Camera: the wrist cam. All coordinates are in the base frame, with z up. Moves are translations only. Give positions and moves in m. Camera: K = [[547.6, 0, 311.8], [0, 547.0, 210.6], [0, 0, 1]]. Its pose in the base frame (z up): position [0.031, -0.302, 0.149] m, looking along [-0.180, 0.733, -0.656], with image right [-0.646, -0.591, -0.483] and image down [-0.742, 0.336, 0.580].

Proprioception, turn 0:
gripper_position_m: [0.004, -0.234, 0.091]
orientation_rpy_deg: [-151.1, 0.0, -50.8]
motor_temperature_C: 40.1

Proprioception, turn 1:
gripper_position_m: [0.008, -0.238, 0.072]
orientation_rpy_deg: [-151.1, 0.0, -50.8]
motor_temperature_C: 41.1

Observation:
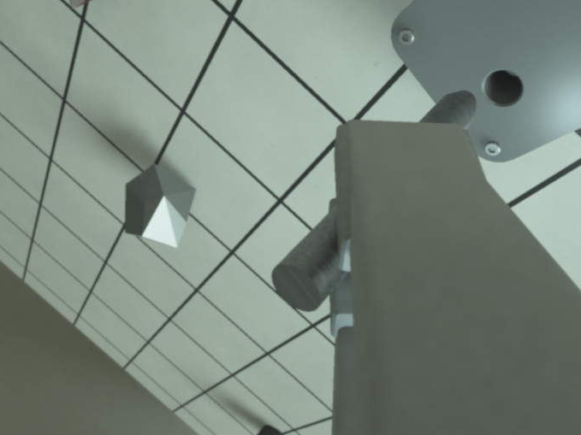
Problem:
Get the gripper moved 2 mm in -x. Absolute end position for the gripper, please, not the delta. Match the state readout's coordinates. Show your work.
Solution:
Now at [0.008, -0.238, 0.072]
Move by [-0.002, 0.000, 0.000]
x: 0.008 - 0.002 = 0.006
y: -0.238 + 0.000 = -0.238
z: 0.072 + 0.000 = 0.072
Answer: [0.006, -0.238, 0.072]
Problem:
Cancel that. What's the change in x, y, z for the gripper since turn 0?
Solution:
[0.004, -0.004, -0.019]
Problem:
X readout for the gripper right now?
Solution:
0.008 m
